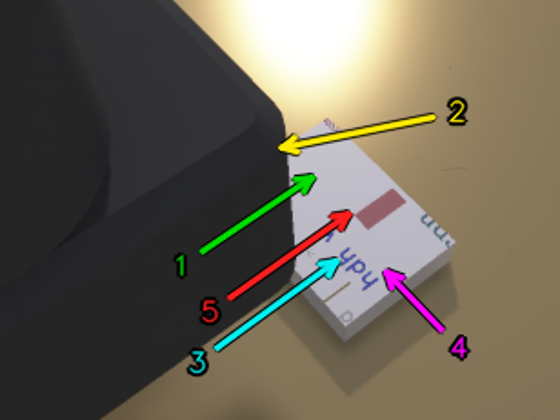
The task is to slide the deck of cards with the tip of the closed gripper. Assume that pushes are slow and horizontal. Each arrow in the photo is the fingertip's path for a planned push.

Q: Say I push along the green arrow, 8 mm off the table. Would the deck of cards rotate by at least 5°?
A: Yes
